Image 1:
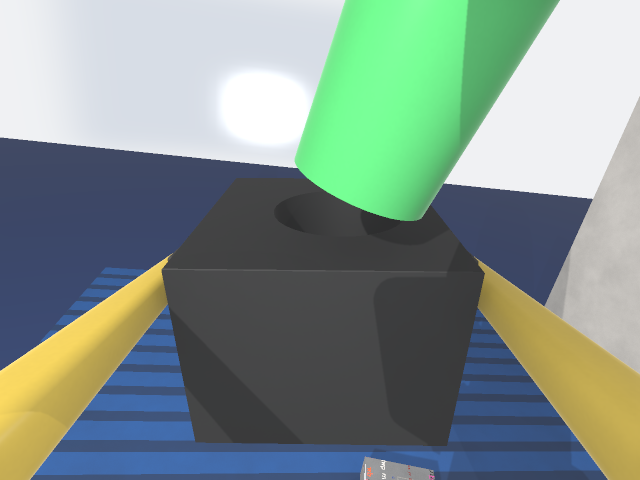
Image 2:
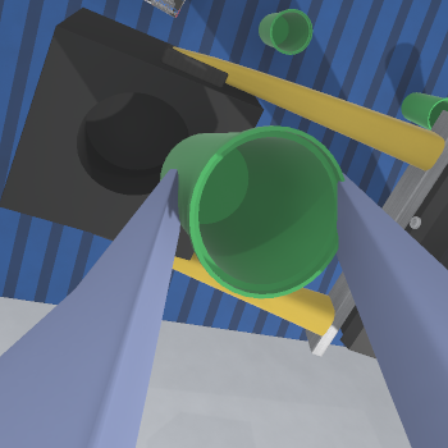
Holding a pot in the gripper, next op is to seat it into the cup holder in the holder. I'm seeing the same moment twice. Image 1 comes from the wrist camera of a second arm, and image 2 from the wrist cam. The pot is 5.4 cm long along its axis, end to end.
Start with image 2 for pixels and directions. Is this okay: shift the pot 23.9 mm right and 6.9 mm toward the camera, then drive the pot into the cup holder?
No. That move goes the wrong way. Swing the pot's back end 11.2° left and 18.5° away from the camera, pivoting on its tip. Move the pot 23.9 mm left and 6.9 mm toward the camera. Then push it straight in.
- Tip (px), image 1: (359, 183)
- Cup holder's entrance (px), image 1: (338, 210)
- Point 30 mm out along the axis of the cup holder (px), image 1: (341, 105)
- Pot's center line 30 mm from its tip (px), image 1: (425, 43)
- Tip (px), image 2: (206, 179)
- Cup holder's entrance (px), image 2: (134, 146)
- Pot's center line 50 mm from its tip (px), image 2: (267, 209)
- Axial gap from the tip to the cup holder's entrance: 15.3 mm
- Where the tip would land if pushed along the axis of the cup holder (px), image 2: (202, 160)
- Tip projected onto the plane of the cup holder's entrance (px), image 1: (356, 245)

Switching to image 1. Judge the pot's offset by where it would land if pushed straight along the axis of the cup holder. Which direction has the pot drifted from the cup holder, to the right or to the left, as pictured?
It has drifted to the right.
